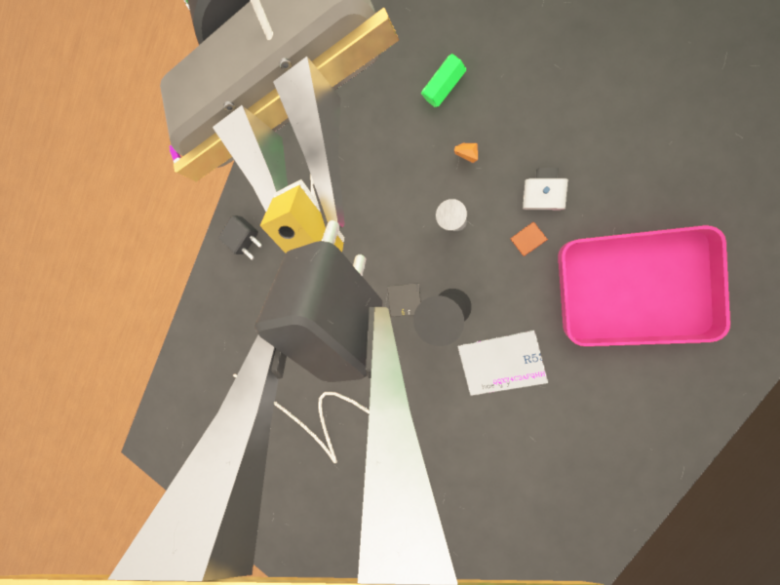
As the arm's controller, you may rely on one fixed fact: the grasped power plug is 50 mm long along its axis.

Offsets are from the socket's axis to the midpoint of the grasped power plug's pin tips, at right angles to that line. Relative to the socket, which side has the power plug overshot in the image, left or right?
Right

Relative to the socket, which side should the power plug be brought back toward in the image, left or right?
Left

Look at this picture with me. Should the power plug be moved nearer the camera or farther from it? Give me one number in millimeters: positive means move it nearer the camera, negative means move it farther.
-10.1 mm

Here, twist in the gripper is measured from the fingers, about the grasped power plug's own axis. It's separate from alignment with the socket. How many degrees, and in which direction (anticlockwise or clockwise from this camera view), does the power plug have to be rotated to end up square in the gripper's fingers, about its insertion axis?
25.7°, clockwise

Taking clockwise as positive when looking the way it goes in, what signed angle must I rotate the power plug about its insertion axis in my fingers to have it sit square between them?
25.7°

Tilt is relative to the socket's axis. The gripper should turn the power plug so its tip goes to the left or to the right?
So the tip goes to the left.

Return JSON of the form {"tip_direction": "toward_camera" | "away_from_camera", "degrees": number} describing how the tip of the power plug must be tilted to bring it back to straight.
{"tip_direction": "away_from_camera", "degrees": 8.6}
